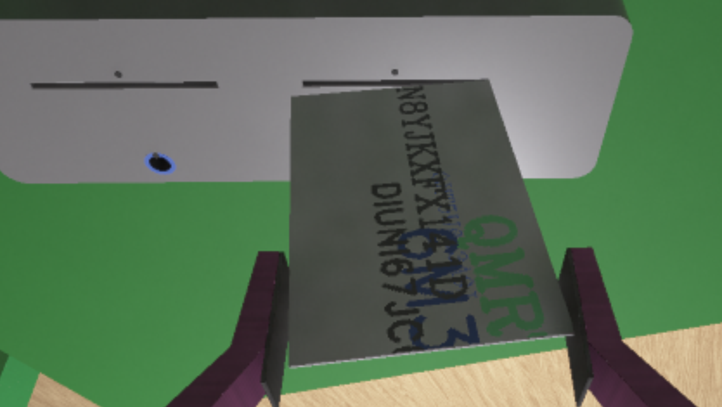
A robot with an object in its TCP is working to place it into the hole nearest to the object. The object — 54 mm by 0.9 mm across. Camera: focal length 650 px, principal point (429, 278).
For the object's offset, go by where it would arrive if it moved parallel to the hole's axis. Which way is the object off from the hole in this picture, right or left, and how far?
Left, 1 mm

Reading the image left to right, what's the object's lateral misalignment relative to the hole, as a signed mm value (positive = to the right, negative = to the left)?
-1 mm

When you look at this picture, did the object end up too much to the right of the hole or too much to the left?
left

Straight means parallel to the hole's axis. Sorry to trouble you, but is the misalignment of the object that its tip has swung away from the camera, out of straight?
Yes

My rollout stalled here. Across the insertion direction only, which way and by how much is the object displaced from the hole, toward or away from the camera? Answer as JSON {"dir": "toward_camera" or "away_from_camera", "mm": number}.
{"dir": "toward_camera", "mm": 9}

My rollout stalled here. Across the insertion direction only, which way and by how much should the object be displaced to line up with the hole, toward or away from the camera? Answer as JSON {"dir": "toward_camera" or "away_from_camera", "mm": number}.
{"dir": "away_from_camera", "mm": 9}

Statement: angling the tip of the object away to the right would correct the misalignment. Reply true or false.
true
